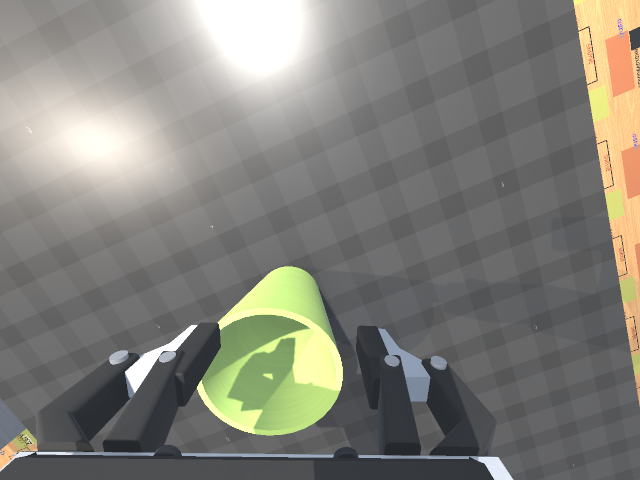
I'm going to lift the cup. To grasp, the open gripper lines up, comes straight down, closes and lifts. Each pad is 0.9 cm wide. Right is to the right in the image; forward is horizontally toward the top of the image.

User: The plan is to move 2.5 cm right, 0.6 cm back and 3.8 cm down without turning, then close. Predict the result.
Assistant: A finger hits the cup on the way in.

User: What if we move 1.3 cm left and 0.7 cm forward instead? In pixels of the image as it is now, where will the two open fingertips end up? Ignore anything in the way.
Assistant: (186, 319) and (324, 322)

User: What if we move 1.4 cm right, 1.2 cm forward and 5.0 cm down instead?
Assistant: (274, 267) and (366, 269)

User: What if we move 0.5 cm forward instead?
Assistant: (219, 324) and (356, 327)

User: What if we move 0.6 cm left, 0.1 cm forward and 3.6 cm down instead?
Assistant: (234, 295) and (335, 297)
